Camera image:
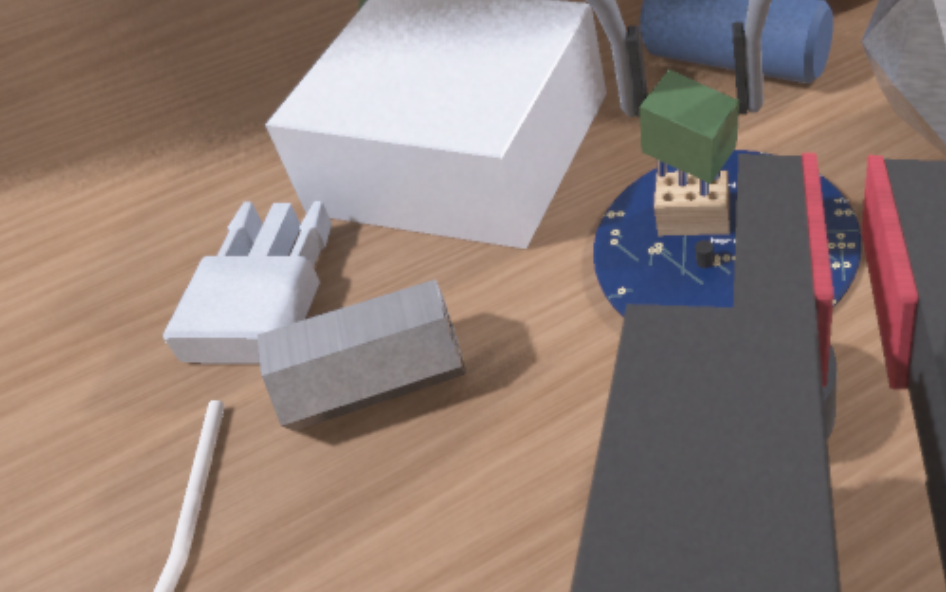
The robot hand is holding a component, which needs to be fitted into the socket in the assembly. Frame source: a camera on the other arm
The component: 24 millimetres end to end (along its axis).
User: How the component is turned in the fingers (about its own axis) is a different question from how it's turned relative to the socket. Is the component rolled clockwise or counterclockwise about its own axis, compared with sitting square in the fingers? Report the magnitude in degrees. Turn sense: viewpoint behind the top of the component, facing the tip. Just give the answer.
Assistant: 28° clockwise

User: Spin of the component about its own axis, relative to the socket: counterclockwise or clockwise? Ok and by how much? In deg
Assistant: 27° clockwise

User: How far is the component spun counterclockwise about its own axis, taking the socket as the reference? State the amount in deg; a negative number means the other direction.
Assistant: -27

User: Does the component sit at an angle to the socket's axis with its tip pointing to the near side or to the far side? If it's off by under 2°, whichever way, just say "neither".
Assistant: Far side

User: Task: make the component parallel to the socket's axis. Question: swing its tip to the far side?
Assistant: No

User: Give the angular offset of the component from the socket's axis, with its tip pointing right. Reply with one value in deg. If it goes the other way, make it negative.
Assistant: -4

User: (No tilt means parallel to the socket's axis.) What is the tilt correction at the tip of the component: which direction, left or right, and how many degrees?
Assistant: Right, 4°

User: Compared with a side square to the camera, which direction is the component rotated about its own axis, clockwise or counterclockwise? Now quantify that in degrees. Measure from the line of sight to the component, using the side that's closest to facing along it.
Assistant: 29° clockwise

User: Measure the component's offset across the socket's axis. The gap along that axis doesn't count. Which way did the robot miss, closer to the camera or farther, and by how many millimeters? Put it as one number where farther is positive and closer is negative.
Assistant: -10 mm

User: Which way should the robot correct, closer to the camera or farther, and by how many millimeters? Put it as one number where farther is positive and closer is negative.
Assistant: +10 mm
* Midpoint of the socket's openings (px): [691, 187]
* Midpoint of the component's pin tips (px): [688, 174]
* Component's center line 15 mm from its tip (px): [689, 130]
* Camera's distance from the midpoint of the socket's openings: 25.4 cm
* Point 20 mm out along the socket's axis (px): [684, 120]
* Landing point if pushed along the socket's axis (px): [693, 217]
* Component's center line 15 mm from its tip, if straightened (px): [682, 121]
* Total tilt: 12°
